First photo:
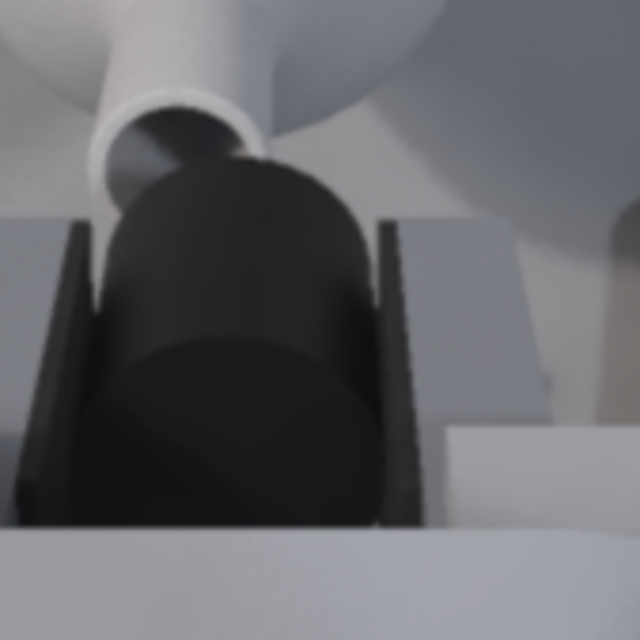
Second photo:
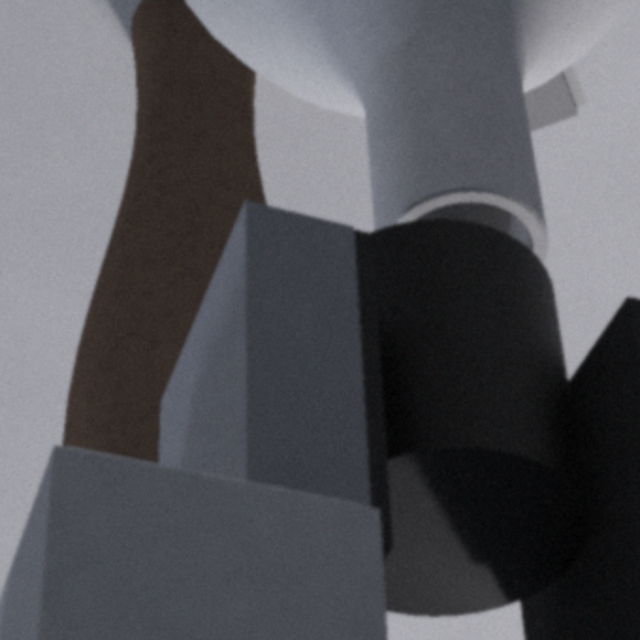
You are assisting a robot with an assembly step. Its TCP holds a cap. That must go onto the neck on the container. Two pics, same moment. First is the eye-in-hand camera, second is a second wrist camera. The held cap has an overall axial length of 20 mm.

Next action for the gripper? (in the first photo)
Shift the cap 4.7 mm left and 1.7 mm towards the camera. Then guide it straight on.
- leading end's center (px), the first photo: (238,274)
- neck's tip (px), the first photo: (178,173)
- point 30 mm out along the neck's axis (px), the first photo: (144,453)
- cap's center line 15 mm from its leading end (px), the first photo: (230,417)
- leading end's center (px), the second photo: (427,310)
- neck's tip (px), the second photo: (463,255)
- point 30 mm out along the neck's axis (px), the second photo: (502,575)
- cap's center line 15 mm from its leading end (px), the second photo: (443,475)
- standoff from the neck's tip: 9.2 mm
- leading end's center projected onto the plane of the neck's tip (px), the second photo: (418,221)
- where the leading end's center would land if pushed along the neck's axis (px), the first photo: (242,200)
